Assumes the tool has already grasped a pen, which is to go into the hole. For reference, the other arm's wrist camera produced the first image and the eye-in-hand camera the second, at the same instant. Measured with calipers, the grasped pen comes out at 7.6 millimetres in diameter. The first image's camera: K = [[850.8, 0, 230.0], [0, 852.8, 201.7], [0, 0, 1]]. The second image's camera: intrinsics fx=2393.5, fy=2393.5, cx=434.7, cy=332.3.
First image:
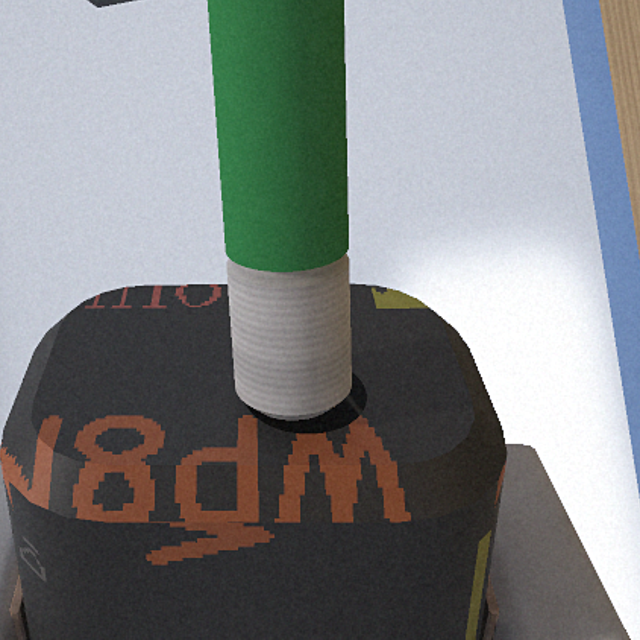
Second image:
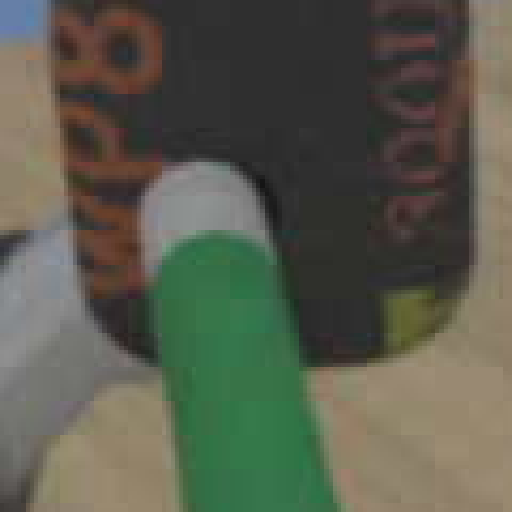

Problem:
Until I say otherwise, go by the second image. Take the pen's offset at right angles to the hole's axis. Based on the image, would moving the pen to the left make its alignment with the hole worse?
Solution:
Yes

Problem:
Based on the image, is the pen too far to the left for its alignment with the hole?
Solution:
Yes

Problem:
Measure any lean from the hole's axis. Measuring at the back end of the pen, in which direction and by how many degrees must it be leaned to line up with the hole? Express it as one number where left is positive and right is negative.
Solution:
+5°

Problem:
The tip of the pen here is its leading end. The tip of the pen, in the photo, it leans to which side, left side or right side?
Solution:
left

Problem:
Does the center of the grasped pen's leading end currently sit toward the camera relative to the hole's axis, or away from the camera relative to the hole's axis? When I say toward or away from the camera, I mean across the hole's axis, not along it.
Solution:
toward

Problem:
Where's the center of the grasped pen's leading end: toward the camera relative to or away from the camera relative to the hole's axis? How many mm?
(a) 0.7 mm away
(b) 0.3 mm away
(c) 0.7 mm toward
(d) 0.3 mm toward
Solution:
c

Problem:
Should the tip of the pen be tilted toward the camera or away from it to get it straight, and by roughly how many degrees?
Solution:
Toward the camera, 3°
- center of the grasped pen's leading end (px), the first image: (293, 395)
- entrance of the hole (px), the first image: (304, 393)
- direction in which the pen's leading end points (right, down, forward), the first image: [0.06, 0.94, 0.33]
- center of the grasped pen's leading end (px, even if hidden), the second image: (198, 212)
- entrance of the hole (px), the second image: (214, 218)
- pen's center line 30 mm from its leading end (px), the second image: (250, 459)
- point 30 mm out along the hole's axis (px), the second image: (218, 494)
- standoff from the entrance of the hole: 0.5 mm
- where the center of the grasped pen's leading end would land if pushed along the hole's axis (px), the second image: (198, 208)
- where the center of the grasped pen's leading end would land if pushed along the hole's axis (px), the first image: (293, 401)
